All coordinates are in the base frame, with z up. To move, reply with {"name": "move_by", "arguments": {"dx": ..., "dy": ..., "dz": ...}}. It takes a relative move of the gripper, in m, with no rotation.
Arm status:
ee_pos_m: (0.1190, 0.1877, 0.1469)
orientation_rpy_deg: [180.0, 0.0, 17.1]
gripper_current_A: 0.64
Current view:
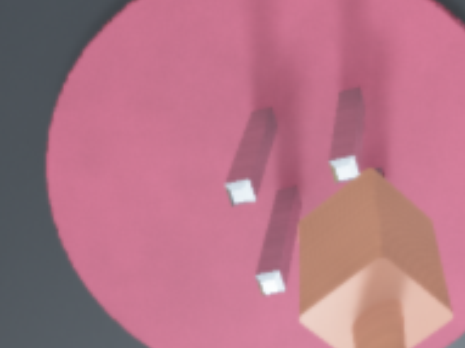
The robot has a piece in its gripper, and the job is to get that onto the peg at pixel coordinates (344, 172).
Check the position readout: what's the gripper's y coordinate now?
0.1877 m

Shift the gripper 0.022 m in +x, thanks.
{"name": "move_by", "arguments": {"dx": 0.0220, "dy": 0.0000, "dz": 0.0000}}

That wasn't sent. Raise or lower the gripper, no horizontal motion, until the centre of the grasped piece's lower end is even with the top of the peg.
{"name": "move_by", "arguments": {"dx": 0.0000, "dy": 0.0000, "dz": -0.0498}}
